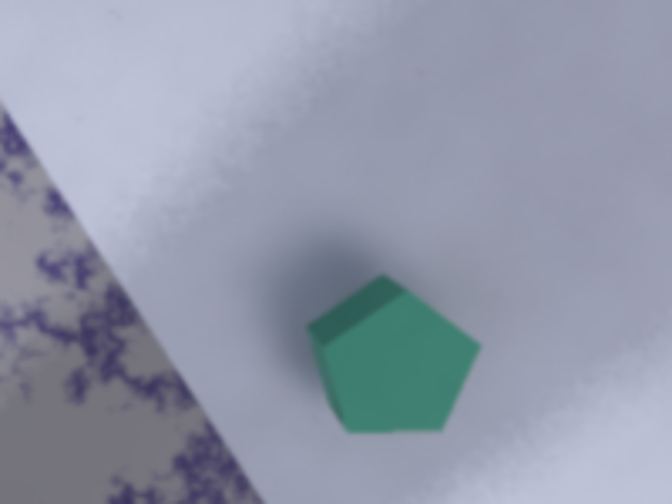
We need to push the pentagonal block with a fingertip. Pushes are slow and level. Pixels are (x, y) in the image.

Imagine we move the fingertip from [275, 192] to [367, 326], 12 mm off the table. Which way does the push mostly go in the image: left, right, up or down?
down

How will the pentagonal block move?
It slides along with almost no turn.
